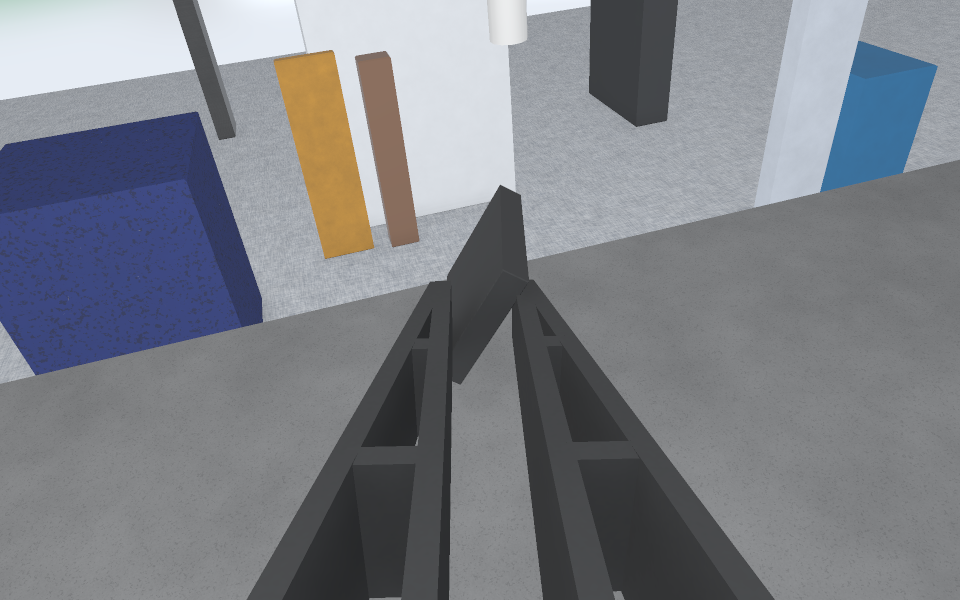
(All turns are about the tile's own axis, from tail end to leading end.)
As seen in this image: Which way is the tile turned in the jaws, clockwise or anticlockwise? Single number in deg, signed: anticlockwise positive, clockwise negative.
-28

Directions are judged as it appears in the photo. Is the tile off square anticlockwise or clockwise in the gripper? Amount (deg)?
28° clockwise

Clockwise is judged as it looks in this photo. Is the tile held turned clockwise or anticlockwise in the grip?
Clockwise
